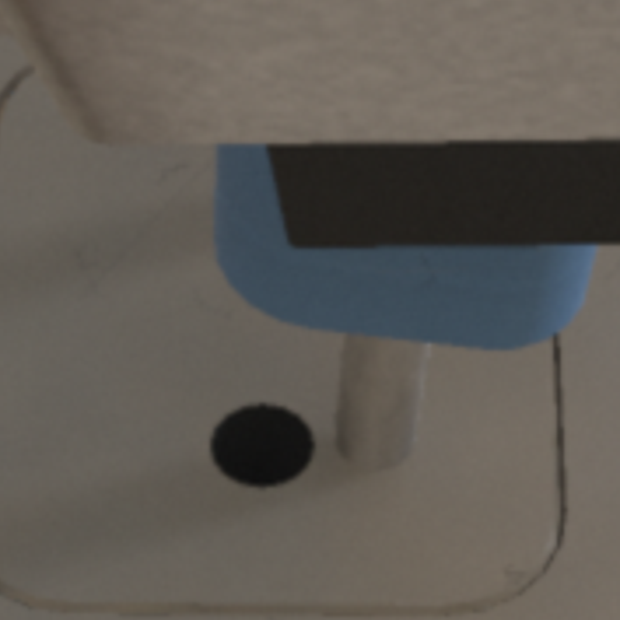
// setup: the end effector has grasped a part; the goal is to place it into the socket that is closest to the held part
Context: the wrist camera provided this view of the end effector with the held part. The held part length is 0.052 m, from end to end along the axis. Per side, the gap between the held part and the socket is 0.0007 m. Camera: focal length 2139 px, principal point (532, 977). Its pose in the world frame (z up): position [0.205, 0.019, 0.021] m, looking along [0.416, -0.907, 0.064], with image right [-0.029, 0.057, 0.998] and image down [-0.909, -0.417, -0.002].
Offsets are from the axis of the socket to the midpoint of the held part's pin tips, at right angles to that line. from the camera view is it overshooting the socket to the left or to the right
to the right
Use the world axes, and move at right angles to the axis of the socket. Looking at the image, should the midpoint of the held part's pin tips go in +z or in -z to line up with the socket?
-z
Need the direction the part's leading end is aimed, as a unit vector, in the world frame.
[0.02, -1.00, -0.10]
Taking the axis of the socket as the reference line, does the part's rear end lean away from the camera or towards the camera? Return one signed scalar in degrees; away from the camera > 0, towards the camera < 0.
-1
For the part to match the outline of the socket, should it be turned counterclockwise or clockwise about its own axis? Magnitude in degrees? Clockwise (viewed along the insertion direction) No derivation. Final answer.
counterclockwise, 3°
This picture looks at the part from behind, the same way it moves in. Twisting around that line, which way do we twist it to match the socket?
Counterclockwise.
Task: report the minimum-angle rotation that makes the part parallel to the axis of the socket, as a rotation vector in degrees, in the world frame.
[-6, 0, -1]
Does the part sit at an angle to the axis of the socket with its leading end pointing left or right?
left
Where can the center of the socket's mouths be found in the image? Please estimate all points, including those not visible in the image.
(266, 309)
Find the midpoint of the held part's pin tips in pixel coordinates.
(380, 306)
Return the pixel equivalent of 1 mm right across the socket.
17.9
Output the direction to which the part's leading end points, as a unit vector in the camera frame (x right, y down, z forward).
[-0.15, 0.40, 0.90]
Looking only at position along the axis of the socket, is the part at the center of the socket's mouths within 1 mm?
yes
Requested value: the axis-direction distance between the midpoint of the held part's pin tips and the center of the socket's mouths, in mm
0.5 mm
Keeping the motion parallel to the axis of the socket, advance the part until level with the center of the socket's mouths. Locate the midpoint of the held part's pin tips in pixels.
(381, 312)
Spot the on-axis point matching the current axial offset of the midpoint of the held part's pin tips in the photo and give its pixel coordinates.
(266, 303)
